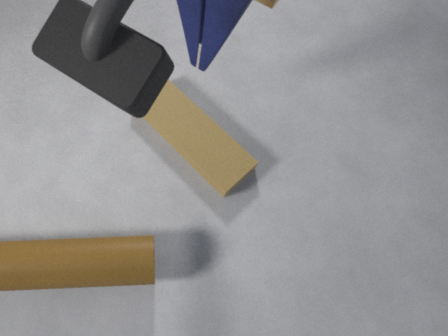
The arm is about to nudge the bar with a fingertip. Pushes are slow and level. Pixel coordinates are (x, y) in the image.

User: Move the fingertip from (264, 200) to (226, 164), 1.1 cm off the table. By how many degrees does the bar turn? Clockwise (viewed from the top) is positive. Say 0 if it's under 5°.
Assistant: 0
